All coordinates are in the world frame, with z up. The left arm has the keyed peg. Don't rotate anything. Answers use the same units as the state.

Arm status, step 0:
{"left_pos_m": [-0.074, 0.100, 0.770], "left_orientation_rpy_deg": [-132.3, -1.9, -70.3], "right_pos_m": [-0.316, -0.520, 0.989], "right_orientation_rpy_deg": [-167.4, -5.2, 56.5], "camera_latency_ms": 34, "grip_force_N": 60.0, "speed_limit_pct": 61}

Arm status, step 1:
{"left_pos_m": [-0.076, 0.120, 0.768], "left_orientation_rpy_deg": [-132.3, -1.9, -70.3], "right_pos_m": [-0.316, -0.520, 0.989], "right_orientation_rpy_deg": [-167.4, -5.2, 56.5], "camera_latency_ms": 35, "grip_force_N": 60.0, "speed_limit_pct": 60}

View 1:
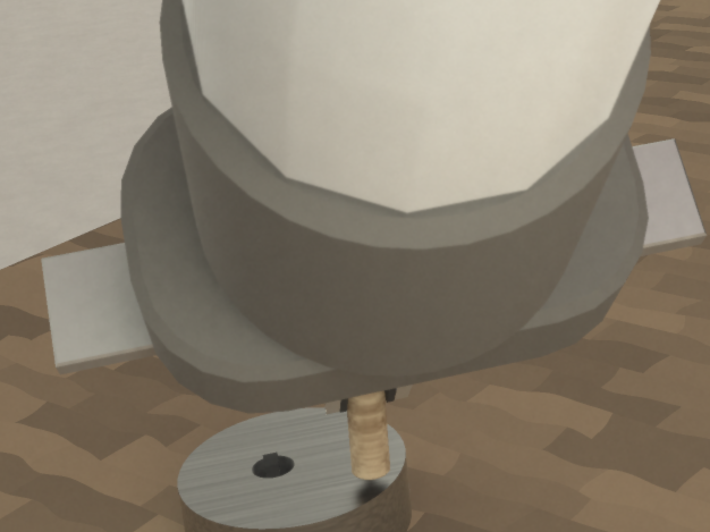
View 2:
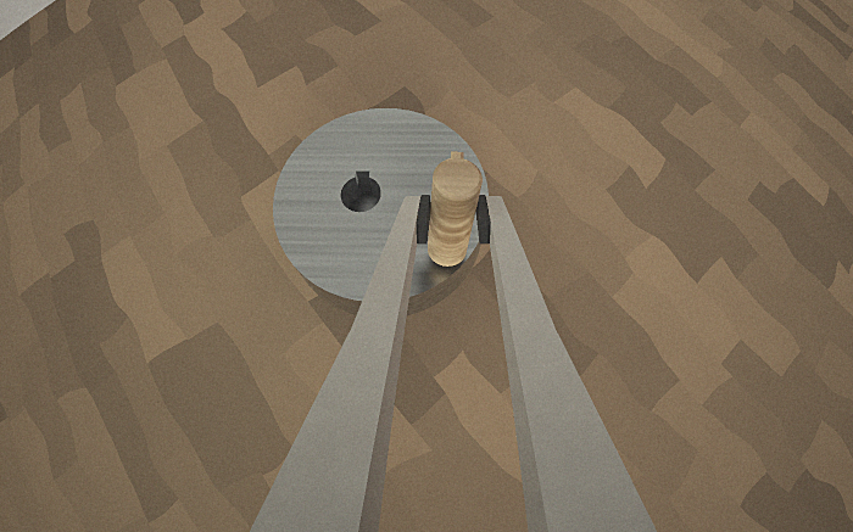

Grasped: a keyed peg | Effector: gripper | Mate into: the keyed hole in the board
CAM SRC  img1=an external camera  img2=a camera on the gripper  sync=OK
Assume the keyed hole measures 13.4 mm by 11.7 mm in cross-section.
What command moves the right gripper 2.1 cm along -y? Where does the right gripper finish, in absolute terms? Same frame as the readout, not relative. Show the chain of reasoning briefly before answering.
Now at [-0.316, -0.520, 0.989]
Move by [0.000, -0.021, 0.000]
x: -0.316 + 0.000 = -0.316
y: -0.520 - 0.021 = -0.541
z: 0.989 + 0.000 = 0.989
So: [-0.316, -0.541, 0.989]
